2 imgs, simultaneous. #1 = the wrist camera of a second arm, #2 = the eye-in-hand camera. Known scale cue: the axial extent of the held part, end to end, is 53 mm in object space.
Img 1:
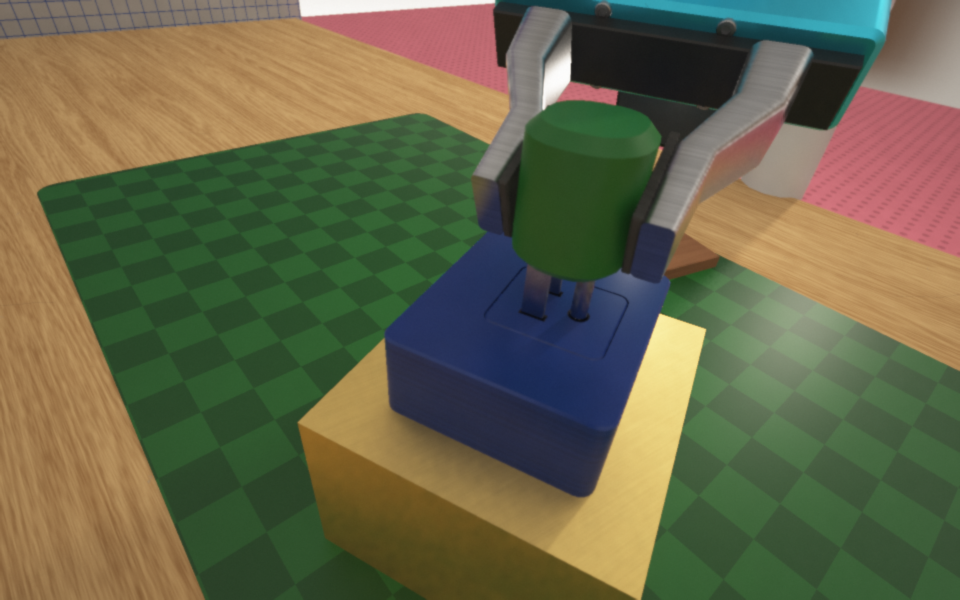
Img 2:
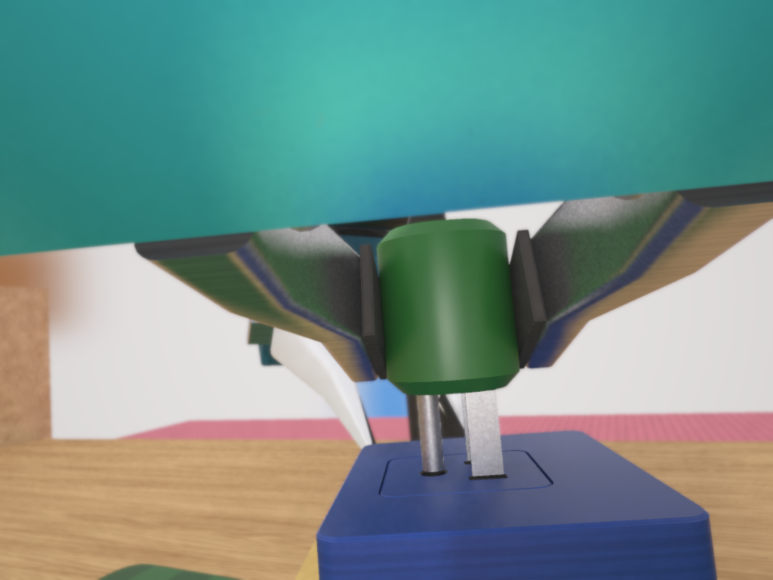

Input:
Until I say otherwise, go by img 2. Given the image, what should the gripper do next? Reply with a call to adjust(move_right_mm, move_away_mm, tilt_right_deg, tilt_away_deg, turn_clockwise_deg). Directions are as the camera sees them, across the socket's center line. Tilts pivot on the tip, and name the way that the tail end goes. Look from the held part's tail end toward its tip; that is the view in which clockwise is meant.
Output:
adjust(-0.1, -0.3, 0, 0, 0)
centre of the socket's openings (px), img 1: (558, 308)
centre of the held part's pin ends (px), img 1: (558, 307)
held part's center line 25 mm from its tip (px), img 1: (573, 229)
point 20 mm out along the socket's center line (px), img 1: (570, 246)
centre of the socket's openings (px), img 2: (460, 470)
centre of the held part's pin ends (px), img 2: (460, 469)
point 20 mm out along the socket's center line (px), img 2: (452, 377)
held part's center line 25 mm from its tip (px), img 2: (450, 354)
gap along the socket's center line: 0 mm
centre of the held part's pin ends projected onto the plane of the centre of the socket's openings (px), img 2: (460, 470)
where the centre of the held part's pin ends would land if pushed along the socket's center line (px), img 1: (558, 308)
